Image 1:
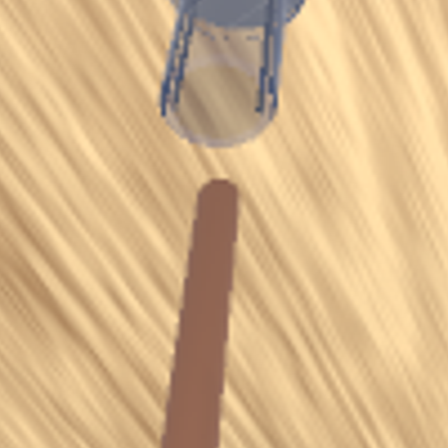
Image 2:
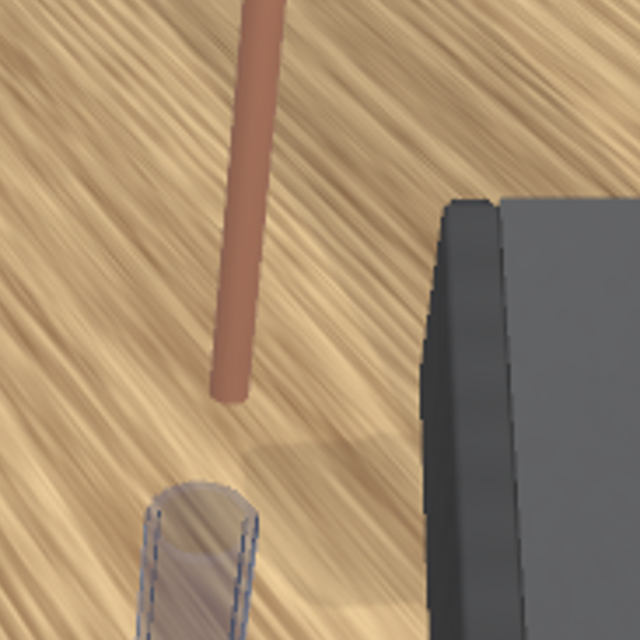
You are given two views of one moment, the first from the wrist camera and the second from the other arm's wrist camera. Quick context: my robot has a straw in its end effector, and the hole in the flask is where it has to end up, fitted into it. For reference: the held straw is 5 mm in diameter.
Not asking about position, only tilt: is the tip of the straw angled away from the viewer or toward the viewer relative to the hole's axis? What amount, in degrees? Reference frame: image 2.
11° toward

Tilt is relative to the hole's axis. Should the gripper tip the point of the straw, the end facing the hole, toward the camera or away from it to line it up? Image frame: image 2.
Away from it
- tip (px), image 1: (218, 197)
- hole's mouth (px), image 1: (218, 102)
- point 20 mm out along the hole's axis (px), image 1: (205, 183)
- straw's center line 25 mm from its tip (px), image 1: (207, 288)
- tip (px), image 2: (228, 394)
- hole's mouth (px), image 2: (202, 521)
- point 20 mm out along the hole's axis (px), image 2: (213, 408)
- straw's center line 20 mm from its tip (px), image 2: (241, 250)
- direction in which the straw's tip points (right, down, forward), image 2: [-0.09, 0.91, 0.40]
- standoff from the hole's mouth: 22.6 mm
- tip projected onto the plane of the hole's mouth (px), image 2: (215, 523)
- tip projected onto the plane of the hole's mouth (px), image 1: (231, 104)

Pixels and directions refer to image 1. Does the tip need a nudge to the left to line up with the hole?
yes

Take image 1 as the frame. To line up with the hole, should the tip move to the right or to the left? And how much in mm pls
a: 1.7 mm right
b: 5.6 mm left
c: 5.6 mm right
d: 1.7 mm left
d
